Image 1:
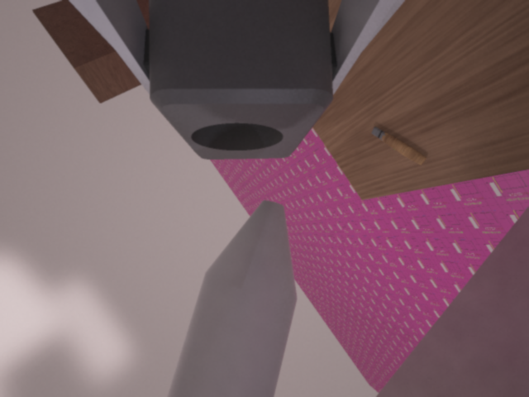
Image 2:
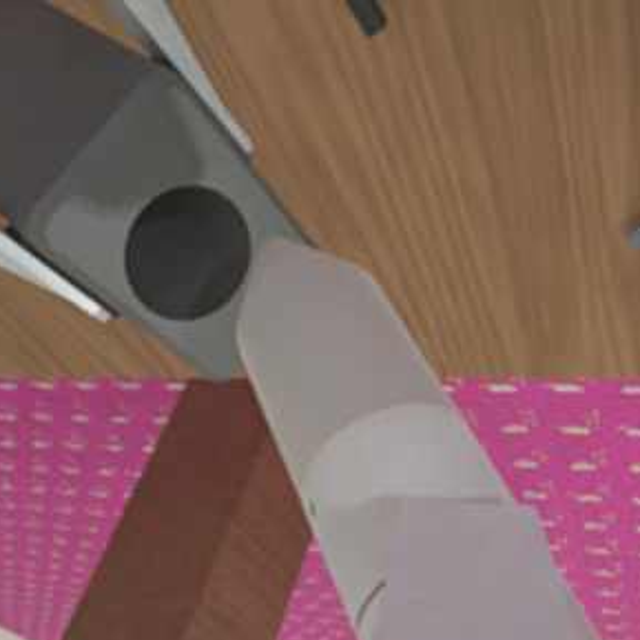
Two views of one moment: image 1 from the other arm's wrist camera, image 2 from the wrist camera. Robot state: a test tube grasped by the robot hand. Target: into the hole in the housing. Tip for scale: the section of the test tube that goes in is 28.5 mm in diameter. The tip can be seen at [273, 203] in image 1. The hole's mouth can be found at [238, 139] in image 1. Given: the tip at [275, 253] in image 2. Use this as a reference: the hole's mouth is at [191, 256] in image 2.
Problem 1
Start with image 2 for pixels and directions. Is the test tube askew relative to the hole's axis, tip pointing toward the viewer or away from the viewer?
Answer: Away
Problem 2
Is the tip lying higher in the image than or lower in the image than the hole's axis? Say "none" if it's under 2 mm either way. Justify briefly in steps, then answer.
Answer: Tip at [275, 253], hole at [191, 256]
Gap along the axis ≈ 21.7 mm
Pushed straight in, it lands at [218, 214]
Its miss has a component of 50.7 px toward the top of the picture
Scale that way ≈ 4.65 px/mm
Offset = 50.7 / 4.65 = 10.9 mm
=> Higher
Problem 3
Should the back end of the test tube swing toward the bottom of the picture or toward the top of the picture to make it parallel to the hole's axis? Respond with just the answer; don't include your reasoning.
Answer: Up
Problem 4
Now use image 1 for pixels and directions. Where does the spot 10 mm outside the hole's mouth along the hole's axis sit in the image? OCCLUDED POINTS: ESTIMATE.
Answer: [238, 169]
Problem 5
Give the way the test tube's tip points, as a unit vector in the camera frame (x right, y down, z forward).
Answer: [0.27, -0.95, 0.18]
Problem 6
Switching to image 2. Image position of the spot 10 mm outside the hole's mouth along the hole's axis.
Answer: [215, 275]
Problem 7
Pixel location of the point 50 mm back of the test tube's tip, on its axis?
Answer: [359, 414]
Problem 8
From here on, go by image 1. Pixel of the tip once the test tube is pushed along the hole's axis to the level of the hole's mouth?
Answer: [270, 137]
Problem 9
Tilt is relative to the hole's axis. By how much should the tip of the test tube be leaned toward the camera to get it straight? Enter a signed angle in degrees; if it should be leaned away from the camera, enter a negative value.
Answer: 7°
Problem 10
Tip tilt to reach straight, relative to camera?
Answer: 7° toward the camera.
